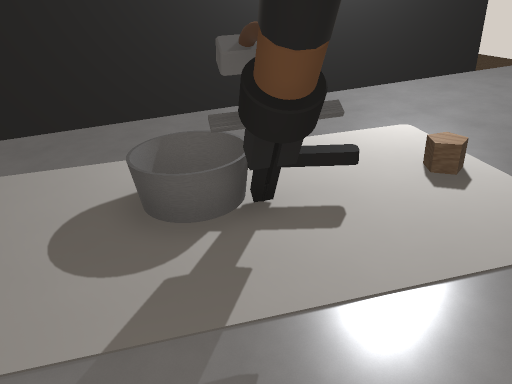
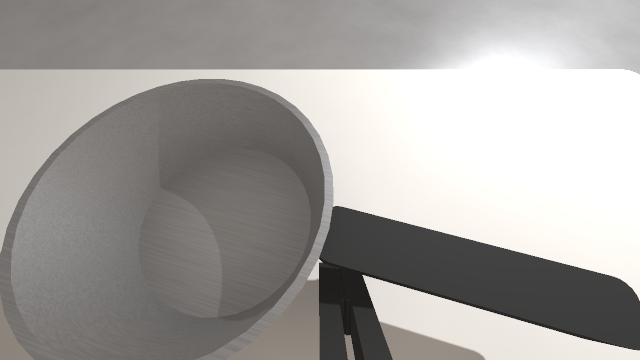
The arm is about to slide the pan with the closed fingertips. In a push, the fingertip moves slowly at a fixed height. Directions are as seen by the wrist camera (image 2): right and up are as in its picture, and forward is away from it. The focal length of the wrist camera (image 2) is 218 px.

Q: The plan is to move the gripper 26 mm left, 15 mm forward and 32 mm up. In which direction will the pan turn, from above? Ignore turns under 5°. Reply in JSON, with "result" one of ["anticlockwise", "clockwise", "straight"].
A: {"result": "anticlockwise"}

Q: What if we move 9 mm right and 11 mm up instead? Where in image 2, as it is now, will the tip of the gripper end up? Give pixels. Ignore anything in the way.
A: (354, 254)
